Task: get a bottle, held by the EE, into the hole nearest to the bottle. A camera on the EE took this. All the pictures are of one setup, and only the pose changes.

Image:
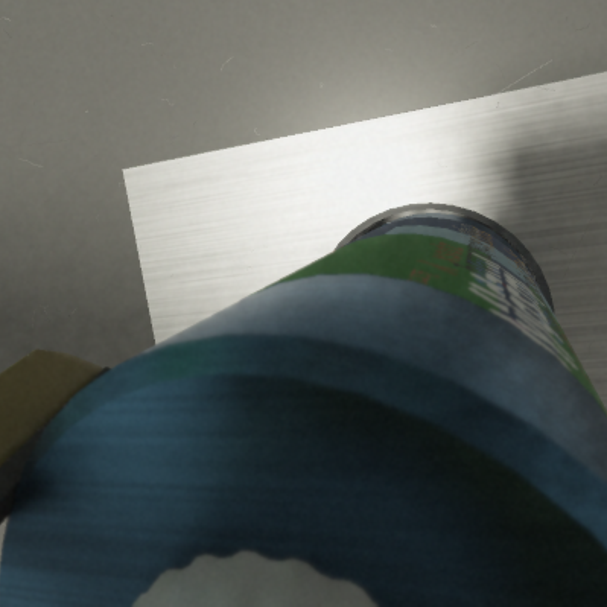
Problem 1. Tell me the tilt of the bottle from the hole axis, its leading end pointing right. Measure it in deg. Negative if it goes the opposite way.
2.7

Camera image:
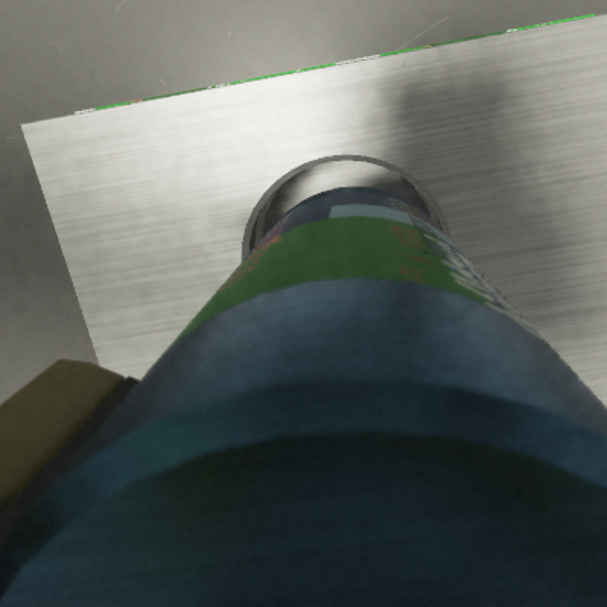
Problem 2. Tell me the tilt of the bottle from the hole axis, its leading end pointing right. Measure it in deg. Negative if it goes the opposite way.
0.1
